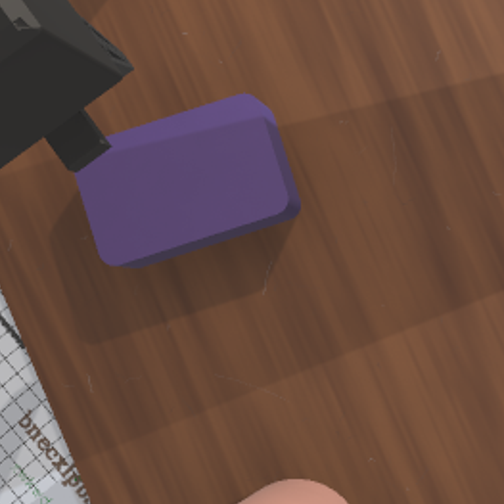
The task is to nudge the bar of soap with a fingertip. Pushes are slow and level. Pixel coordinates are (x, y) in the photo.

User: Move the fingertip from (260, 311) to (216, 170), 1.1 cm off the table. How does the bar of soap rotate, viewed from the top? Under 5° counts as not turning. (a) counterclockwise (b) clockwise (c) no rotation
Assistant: a
